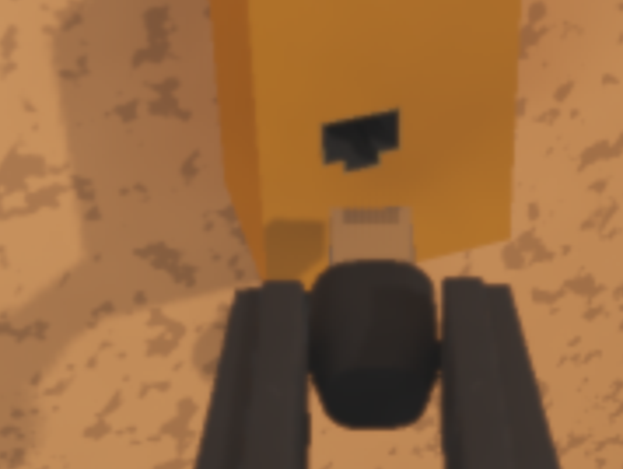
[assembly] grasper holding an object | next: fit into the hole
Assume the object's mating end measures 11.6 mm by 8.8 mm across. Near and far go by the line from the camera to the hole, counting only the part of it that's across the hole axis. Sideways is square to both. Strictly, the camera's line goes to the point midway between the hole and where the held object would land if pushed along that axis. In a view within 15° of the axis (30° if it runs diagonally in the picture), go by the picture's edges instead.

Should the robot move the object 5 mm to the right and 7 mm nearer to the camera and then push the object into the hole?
No. Tilt the object's tail end 17 deg to the right and 8 deg further from the camera, pivoting on its tip. Then make that move, and push it straight in.
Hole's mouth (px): [361, 136]
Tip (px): [371, 225]
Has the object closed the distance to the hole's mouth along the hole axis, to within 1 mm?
No
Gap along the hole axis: 10 mm
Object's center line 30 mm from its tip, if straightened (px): [453, 372]
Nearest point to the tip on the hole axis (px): [383, 173]
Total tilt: 19 deg
